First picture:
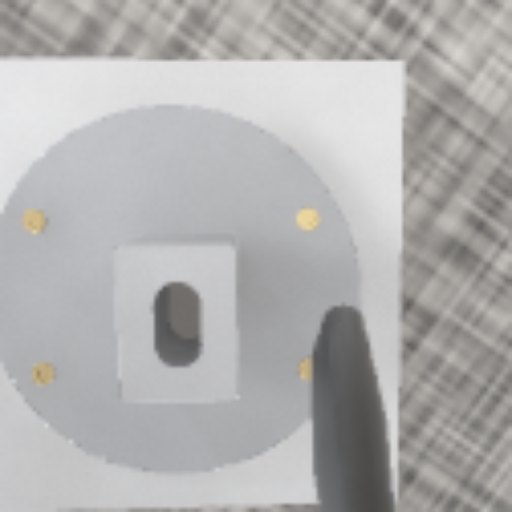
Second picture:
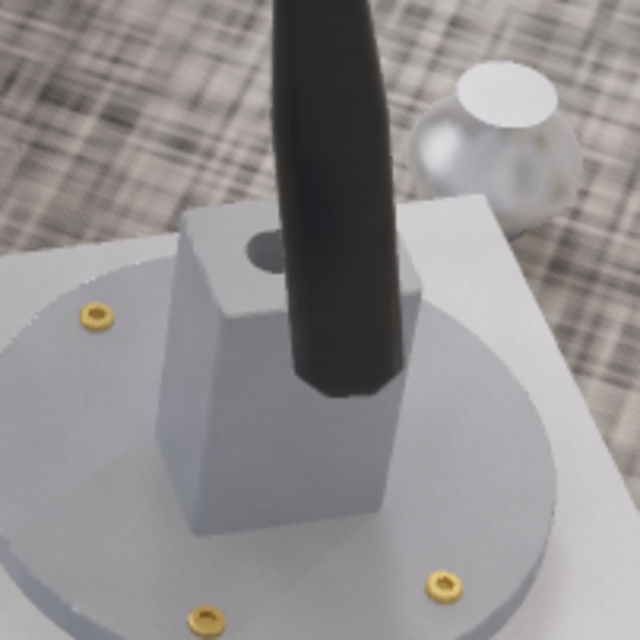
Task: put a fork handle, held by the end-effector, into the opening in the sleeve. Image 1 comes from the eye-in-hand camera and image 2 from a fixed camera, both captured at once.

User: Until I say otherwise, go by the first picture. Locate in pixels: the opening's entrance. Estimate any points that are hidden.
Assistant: (177, 325)
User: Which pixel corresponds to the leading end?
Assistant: (336, 337)
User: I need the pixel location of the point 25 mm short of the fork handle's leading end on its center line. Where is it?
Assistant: (342, 387)
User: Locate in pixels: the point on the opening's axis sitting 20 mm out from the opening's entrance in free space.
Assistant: (169, 342)
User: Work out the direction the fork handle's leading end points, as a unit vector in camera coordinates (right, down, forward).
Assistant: [0.00, -0.34, 0.94]
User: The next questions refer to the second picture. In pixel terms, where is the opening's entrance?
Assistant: (301, 248)
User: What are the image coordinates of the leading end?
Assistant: (350, 385)
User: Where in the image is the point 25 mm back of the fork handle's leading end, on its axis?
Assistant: (339, 244)
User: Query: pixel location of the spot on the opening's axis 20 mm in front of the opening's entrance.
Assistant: (317, 141)
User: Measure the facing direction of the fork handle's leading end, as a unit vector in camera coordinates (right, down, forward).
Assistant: [0.16, 0.74, 0.65]
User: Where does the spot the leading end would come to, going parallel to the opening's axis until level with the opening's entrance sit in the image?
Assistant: (348, 398)
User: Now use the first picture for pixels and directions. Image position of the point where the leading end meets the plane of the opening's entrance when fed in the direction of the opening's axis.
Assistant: (334, 334)
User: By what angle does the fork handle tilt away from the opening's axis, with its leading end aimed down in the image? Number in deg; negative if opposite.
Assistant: -9.2
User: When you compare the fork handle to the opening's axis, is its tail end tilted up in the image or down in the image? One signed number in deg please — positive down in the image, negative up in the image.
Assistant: 9.2
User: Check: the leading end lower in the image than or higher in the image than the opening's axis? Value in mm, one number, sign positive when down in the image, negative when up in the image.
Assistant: 2
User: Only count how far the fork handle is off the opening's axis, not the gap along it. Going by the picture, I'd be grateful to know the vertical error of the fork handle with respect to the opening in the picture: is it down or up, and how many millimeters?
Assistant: Down, 2 mm
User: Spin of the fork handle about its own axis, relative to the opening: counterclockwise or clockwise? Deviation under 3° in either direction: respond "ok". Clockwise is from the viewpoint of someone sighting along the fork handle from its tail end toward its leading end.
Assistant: Clockwise
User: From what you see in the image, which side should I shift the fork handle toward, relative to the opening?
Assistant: The left
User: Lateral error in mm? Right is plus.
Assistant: 28 mm
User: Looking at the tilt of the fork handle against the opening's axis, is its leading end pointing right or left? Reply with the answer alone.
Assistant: Right
